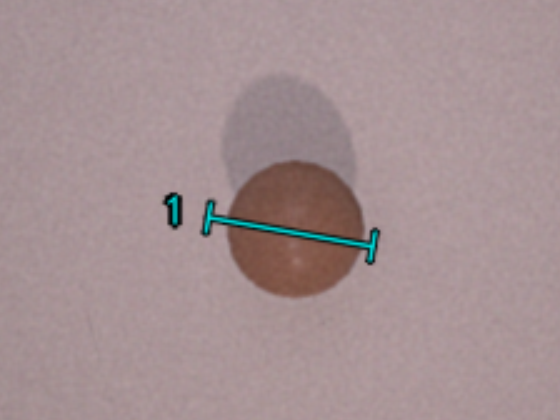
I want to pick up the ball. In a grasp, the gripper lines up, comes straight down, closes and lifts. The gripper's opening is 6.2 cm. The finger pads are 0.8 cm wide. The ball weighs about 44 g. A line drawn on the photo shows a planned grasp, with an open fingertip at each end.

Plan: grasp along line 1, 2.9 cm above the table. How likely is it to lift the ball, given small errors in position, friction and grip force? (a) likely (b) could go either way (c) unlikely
a
